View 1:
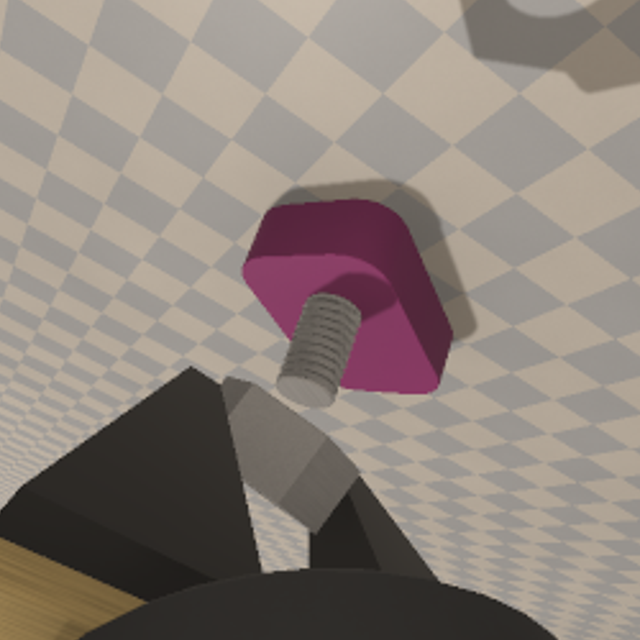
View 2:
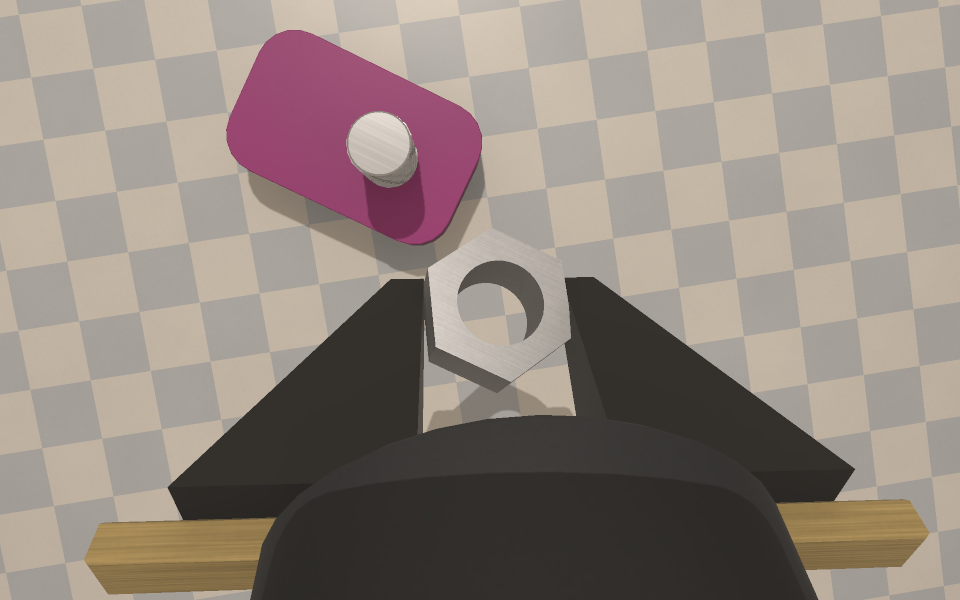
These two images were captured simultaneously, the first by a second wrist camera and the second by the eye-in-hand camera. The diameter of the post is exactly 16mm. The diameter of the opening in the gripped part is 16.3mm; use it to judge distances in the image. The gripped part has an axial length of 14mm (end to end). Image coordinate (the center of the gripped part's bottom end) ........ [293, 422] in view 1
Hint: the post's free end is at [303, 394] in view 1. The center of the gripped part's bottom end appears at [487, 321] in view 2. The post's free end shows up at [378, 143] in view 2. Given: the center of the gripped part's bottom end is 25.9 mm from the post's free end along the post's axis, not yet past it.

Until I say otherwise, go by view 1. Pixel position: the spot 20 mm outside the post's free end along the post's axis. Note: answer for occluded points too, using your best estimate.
[278, 466]
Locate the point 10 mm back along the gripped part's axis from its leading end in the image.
[259, 467]
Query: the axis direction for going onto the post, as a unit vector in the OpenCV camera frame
[0.33, -0.89, 0.31]
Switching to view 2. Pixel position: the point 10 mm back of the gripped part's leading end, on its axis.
[497, 307]
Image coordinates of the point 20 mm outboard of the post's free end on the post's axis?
[367, 126]
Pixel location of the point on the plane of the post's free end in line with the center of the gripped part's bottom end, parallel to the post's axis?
[482, 311]
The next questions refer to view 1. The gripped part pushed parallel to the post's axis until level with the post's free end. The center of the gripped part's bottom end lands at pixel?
[336, 301]
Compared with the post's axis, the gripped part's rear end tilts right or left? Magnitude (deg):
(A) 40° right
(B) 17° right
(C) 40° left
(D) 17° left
D
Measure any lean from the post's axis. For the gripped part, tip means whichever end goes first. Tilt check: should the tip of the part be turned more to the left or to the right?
left
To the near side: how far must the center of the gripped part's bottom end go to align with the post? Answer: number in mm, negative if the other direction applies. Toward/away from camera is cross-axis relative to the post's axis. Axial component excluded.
-47.0
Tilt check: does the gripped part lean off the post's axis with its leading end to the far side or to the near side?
Near side
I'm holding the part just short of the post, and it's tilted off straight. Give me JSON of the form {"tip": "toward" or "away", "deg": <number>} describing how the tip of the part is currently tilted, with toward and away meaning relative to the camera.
{"tip": "toward", "deg": 13}
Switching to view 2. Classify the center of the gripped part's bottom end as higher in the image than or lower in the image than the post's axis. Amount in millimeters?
Lower, 40.0 mm
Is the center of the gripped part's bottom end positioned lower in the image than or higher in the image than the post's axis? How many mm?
Lower, 40.0 mm
